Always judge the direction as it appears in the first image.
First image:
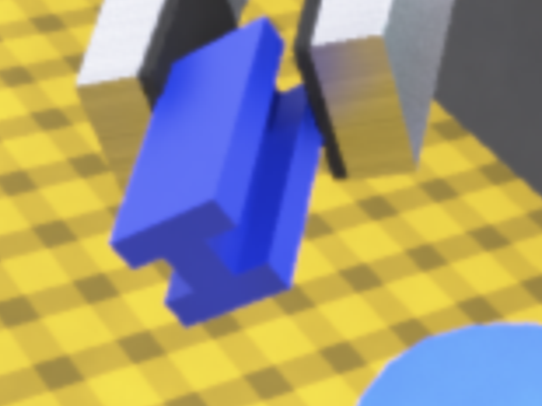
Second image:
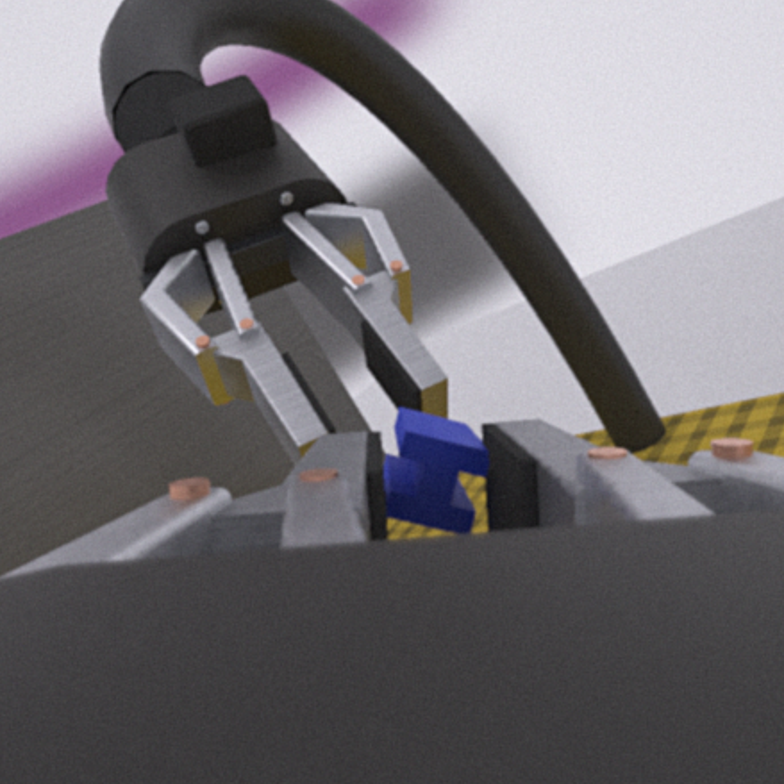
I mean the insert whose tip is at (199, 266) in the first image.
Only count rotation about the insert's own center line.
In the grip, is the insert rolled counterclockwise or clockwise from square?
counterclockwise

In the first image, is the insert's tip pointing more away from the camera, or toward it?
toward

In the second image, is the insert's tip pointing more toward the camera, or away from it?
away
